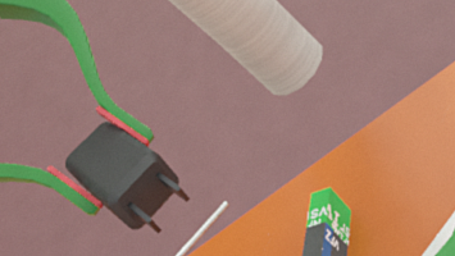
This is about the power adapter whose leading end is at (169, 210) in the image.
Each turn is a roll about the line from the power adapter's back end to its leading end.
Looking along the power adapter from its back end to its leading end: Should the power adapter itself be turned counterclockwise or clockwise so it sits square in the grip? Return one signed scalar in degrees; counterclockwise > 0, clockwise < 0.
-5
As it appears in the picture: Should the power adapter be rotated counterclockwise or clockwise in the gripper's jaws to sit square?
counterclockwise
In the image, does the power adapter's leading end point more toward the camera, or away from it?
toward
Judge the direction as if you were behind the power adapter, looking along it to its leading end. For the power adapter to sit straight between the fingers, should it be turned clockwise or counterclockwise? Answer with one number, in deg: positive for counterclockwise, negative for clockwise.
-5
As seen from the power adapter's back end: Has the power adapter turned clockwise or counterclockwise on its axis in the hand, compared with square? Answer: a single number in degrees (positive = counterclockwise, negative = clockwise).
+5
